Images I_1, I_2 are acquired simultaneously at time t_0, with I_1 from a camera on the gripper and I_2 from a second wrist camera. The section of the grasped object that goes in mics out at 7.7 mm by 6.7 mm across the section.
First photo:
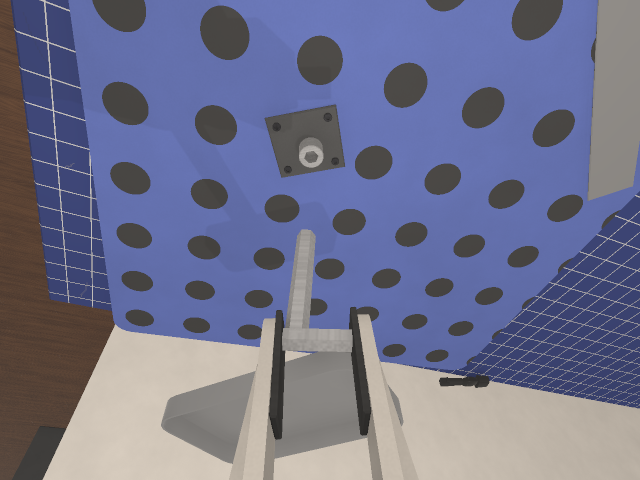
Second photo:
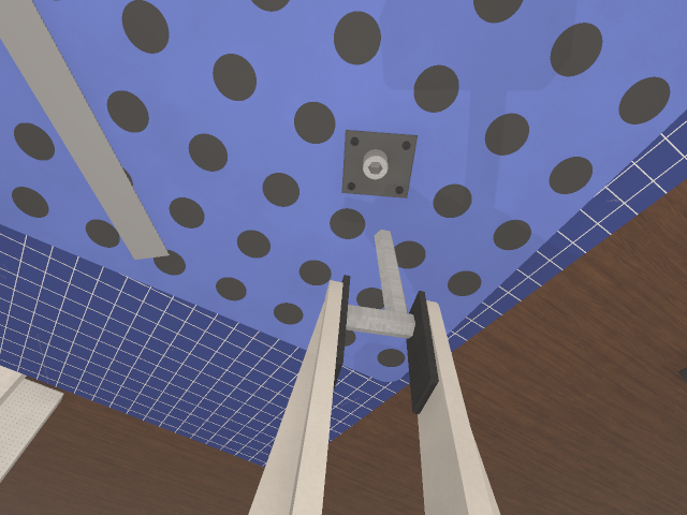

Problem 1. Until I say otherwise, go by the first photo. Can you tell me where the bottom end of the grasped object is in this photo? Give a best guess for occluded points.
(306, 235)
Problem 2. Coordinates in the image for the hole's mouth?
(311, 157)
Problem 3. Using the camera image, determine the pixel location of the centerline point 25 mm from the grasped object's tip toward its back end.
(301, 279)
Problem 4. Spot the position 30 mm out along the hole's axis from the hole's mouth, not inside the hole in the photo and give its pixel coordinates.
(312, 186)
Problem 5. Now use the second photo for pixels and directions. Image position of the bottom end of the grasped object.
(383, 236)
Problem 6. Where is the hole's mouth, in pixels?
(375, 168)
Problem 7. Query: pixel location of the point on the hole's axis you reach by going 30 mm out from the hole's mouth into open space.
(375, 192)
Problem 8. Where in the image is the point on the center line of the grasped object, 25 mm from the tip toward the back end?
(389, 274)
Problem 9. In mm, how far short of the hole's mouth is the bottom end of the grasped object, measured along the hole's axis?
68 mm
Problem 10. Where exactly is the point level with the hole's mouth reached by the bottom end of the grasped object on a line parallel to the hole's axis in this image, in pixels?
(381, 170)
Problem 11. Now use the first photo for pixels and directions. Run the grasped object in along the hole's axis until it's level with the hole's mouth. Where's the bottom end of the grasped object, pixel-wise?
(305, 156)
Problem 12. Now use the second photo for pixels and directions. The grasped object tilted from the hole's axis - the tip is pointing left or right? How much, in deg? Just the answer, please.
5 deg left
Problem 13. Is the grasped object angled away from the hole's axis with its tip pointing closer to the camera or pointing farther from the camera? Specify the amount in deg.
0 deg
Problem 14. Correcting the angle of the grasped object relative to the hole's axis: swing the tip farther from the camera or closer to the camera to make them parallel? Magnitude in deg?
0 deg
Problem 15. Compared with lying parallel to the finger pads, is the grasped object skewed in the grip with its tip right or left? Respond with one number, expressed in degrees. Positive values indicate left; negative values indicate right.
4
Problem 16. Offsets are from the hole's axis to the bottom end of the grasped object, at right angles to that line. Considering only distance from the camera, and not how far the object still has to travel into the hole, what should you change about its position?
Move it closer to the camera
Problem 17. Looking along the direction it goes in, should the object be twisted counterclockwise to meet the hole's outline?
Yes.
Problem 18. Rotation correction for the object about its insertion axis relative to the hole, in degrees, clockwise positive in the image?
-9
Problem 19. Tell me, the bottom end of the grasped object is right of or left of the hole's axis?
right
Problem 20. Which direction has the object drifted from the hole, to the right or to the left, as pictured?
It has drifted to the right.
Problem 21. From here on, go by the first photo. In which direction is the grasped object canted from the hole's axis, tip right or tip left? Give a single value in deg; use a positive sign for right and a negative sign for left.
4
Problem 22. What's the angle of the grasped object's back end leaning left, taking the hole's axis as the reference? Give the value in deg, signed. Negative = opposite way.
4
